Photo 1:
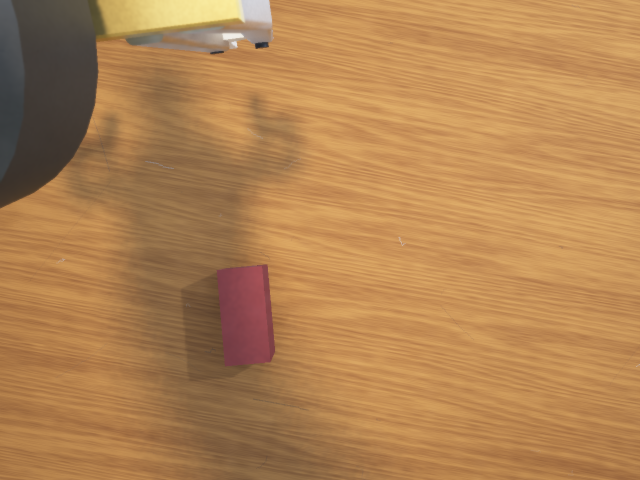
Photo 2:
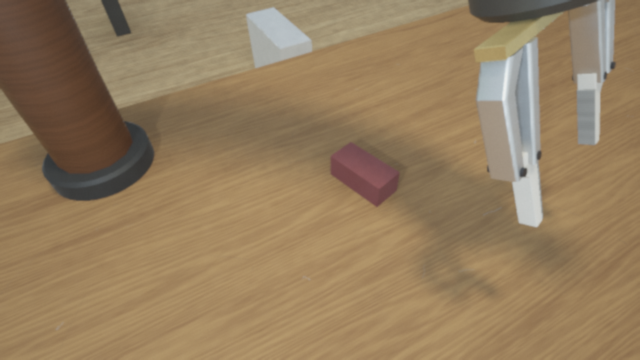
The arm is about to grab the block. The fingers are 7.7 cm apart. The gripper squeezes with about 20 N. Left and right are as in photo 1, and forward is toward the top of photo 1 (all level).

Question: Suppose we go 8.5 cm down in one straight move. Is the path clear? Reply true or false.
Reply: false
